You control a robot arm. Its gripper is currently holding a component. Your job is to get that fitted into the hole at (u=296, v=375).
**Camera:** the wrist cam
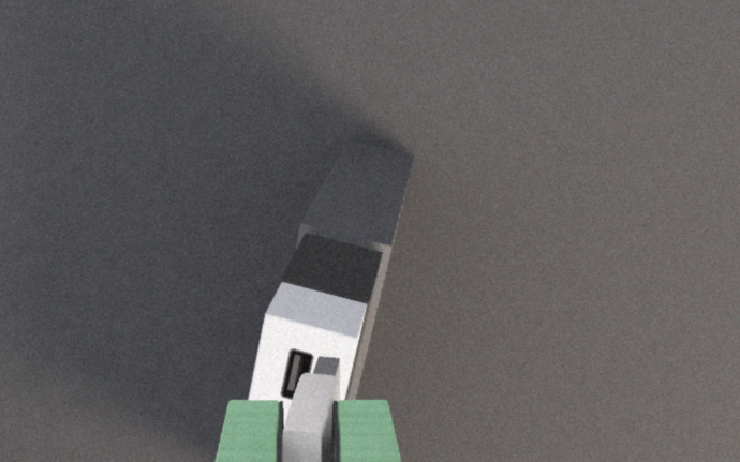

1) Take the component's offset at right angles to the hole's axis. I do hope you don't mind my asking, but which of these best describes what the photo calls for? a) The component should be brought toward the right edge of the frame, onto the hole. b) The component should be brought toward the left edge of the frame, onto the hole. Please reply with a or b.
b
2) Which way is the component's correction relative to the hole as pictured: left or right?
Left
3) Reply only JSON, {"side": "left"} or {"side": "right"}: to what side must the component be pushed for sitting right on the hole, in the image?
{"side": "left"}
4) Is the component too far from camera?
No
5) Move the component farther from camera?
Yes
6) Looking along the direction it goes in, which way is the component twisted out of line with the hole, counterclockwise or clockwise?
It's twisted 11° counterclockwise out of line.
